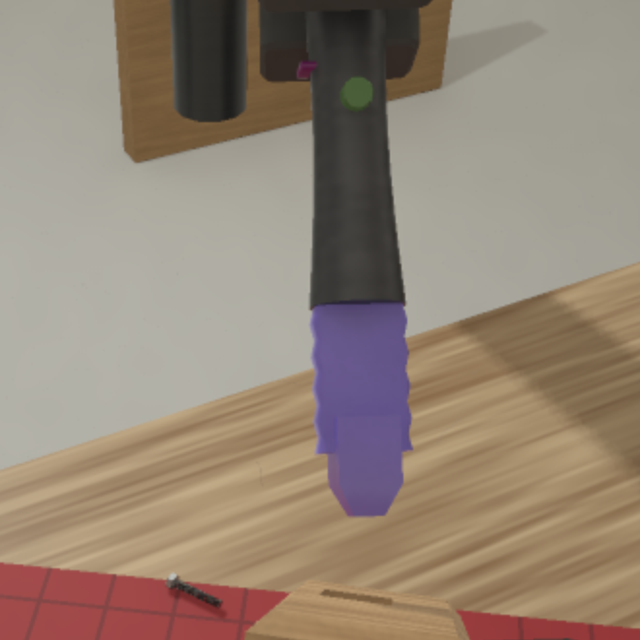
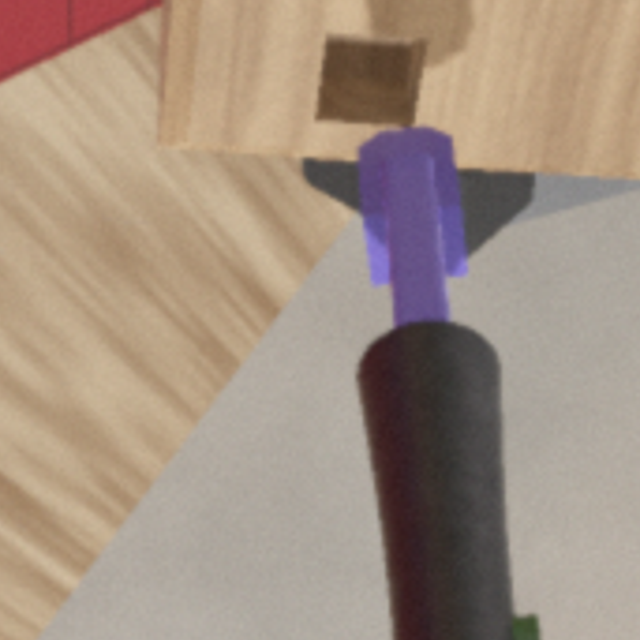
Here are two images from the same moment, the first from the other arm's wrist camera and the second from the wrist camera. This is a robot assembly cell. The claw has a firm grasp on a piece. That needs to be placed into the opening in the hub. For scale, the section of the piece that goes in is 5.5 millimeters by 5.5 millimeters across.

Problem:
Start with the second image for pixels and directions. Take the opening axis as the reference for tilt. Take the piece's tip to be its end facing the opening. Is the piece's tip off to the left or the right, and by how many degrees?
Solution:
The right, 2°
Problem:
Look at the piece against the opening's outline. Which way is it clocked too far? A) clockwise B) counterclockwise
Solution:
B
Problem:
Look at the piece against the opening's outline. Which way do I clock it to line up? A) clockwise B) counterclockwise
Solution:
A
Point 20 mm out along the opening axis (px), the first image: (384, 374)
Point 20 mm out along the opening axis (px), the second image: (398, 268)
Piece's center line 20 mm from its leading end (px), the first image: (356, 290)
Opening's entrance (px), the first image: (357, 597)
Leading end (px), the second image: (405, 145)
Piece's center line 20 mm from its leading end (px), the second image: (430, 396)
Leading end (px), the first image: (366, 516)
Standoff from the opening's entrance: 7 mm
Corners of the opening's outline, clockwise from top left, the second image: (326, 32), (428, 39), (413, 127), (314, 120)
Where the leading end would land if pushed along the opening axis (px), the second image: (395, 82)
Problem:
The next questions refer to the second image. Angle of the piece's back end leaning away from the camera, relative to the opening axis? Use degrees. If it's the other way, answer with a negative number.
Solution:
+9
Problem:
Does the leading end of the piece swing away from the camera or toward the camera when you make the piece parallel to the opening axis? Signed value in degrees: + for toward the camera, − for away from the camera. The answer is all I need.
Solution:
-9
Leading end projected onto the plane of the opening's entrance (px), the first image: (356, 598)
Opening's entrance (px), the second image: (370, 80)
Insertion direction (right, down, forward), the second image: [-0.04, -0.61, 0.79]
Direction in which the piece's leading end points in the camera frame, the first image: [0.04, 1.00, -0.05]
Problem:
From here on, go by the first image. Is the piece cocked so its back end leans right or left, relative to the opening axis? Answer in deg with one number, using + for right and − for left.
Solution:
-9
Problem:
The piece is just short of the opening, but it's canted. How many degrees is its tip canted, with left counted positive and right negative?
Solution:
-9°
